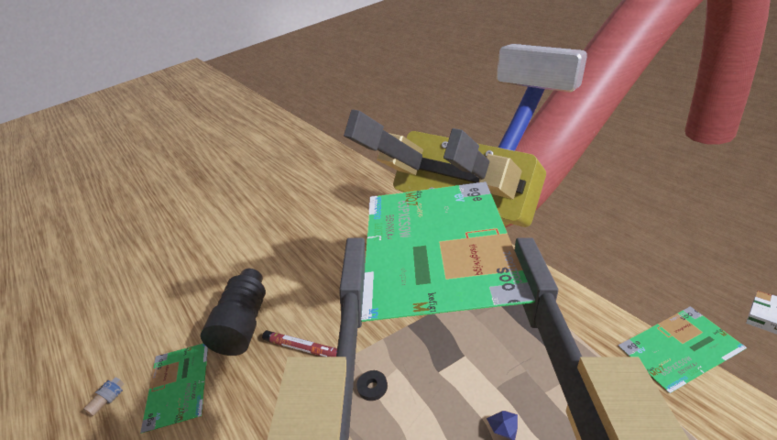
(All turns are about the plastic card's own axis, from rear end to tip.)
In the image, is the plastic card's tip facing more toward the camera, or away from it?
away
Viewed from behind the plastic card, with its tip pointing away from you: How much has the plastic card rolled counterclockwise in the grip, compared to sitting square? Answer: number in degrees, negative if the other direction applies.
8
